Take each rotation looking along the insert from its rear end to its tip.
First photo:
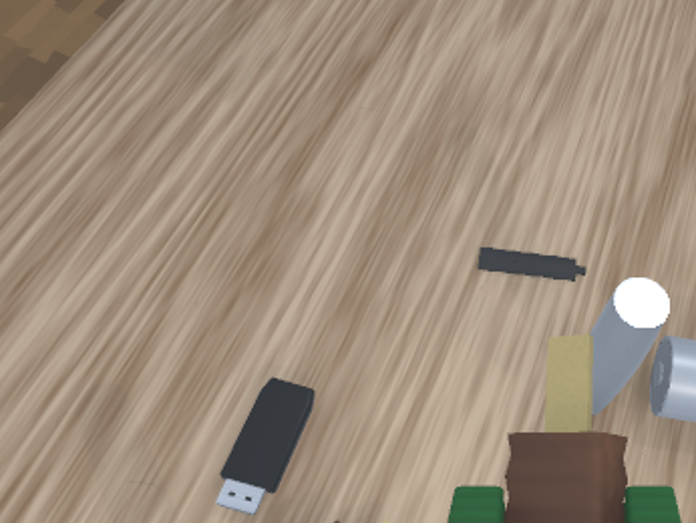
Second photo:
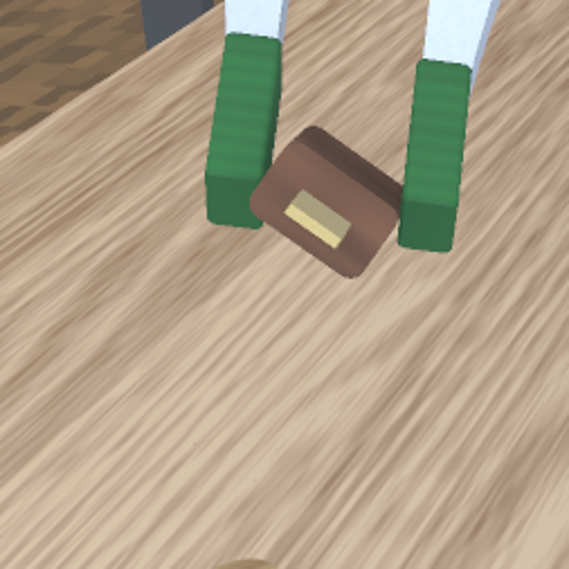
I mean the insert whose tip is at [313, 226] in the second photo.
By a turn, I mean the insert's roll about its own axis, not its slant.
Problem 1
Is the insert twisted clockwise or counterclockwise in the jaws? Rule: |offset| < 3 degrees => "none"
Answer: Counterclockwise
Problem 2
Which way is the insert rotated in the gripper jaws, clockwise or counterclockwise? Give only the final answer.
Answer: Counterclockwise
